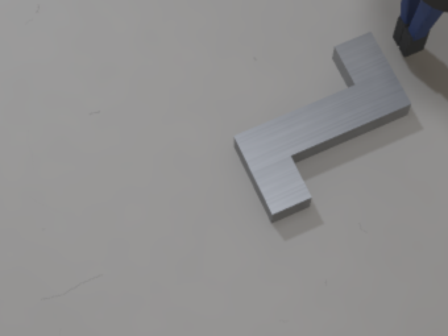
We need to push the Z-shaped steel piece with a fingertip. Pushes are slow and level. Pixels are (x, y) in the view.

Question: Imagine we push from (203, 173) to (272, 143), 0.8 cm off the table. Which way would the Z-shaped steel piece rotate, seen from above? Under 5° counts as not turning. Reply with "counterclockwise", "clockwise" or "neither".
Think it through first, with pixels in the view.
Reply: In the view, it goes mostly right.
The center of mass is at (322, 125).
The push's line passes through the center of mass.
Pushing right, through the center of mass, slides it with almost no turn.
Answer: neither
